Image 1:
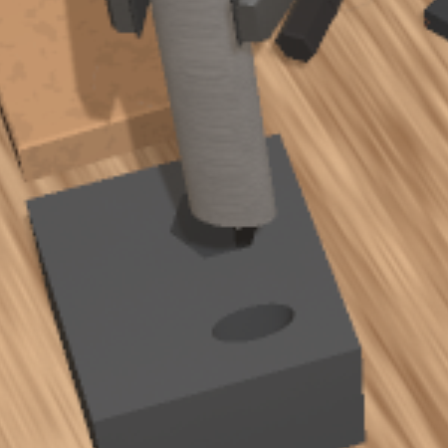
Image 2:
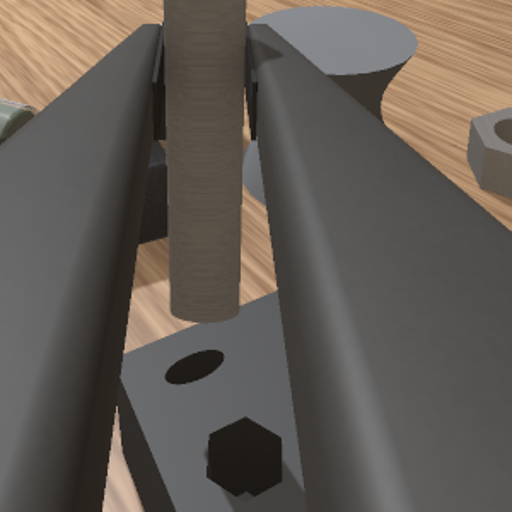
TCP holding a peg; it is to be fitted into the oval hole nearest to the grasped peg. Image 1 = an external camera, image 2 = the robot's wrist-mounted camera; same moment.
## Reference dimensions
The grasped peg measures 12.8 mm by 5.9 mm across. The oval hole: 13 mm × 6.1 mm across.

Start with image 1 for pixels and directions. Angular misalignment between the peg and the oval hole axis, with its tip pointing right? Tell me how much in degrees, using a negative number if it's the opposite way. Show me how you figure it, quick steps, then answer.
Tip at [234, 214]
30 mm back along its center line: [211, 84]
If it were straight, that would be at [219, 82]
The difference has a component of 7.8 px left
At about 7.32 px/mm, that's 7.8 / 7.32 = 1.1 mm
Its top leans asin(1.1 / 30) = 2° that way, so its tip points right
Answer: 2
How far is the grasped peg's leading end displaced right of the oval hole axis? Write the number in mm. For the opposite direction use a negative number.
-1.0
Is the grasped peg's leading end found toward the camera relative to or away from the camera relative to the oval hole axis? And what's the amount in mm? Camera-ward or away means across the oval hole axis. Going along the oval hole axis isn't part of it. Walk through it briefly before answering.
Image 1: tip at [234, 214], oval hole at [253, 323]
Image 2: tip at [204, 314], oval hole at [195, 366]
Let g be the gap along the axis, d the offset away from image 1's camera, and s the offset to the right in image 1
s ≈ -1.0 mm
In image 1 it looks 16.1 mm out along the axis: 0.57 g + 0.82 d = 16.1
In image 2 it looks 8.3 mm out along the axis: 0.66 g - 0.74 d - 0.15 s = 8.3
Solving: g = 19.3 mm, d = 6.2 mm
Answer: 6.2 mm away
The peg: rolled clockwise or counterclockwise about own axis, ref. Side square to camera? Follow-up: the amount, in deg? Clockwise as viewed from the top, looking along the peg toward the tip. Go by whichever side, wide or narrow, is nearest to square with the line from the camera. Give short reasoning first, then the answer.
Across its tip, its midline runs from [198, 211] to [269, 217]
Square to the camera, that would run from [198, 220] to [270, 208]
So it's rolled about 18° clockwise
Answer: 18° clockwise
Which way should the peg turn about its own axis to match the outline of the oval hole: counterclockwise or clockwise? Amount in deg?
26° counterclockwise
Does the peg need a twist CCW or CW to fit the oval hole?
It needs a 26° twist CCW.
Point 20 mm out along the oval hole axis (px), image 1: [244, 245]
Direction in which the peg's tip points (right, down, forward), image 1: [0.07, 0.51, 0.86]
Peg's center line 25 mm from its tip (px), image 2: [204, 199]
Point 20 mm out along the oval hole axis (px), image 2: [191, 288]
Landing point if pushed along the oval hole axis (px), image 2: [208, 391]
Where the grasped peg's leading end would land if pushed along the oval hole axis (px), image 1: [242, 290]
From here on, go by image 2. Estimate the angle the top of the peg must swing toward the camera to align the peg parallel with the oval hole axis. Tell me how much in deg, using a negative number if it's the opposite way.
1
